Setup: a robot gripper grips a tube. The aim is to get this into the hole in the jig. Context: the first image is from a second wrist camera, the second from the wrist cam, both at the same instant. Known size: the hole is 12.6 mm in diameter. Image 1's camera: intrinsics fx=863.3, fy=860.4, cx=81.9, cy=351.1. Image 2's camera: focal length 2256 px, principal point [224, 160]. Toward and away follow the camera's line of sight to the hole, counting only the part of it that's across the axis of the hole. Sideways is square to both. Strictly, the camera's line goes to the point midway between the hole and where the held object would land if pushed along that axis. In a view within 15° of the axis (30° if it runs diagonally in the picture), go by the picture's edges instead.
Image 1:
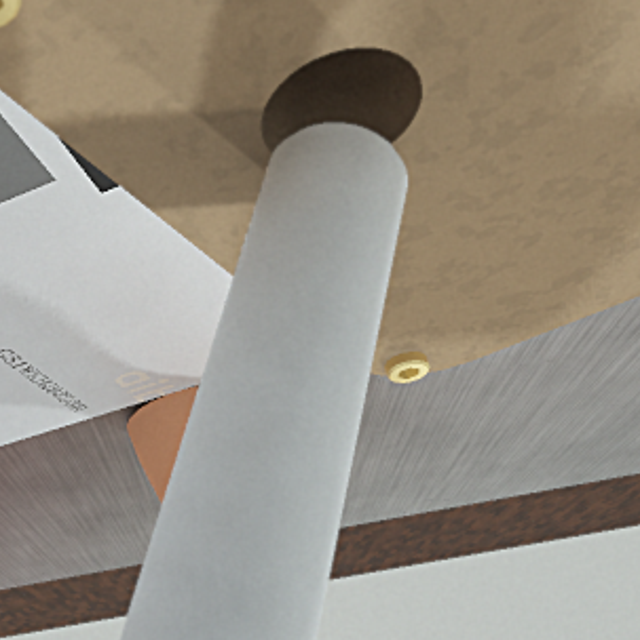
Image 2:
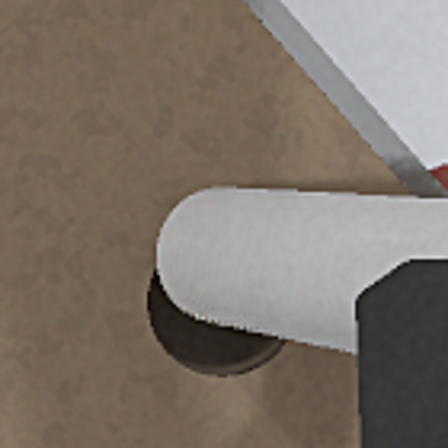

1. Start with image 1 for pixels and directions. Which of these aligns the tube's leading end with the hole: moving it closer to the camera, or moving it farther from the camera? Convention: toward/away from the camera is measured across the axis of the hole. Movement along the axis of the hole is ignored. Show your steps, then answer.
Tip at [338, 169], hole at [340, 113]
Gap along the axis ≈ 2.0 mm
Pushed straight in, it lands at [332, 152]
Its miss has a component of 34.2 px farther from the camera
Scale that way ≈ 8.49 px/mm
Offset = 34.2 / 8.49 = 4.0 mm
So: closer
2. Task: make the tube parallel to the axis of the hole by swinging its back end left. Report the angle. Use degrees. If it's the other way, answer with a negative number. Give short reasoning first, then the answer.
Tip at [338, 169]
30 mm back along its center line: [255, 492]
If it were straight, that would be at [437, 507]
The difference has a component of 168.3 px left
At about 15.78 px/mm, that's 168.3 / 15.78 = 10.7 mm
Its back end leans asin(10.7 / 30) = 21° that way, so its tip points right
So: -21
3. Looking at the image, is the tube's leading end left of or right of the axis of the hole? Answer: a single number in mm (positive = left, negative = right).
1.4
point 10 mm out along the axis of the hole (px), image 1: [369, 206]
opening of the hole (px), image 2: [222, 302]
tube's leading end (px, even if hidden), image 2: [216, 254]
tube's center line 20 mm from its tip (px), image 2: [309, 266]
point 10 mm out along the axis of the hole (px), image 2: [219, 317]
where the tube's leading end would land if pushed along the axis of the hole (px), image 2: [217, 252]
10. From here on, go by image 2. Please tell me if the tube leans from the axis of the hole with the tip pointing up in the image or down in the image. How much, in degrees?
2° down
